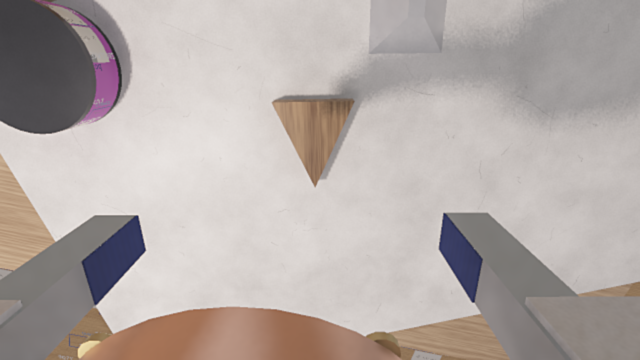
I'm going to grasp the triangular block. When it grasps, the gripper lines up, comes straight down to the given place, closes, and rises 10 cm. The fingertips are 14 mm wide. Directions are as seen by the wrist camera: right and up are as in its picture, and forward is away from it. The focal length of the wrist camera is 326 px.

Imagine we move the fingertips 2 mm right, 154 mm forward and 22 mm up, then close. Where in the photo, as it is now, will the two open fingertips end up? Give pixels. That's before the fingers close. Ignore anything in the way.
[249, 175] and [372, 174]

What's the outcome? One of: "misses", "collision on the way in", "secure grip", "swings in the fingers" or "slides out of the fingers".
secure grip
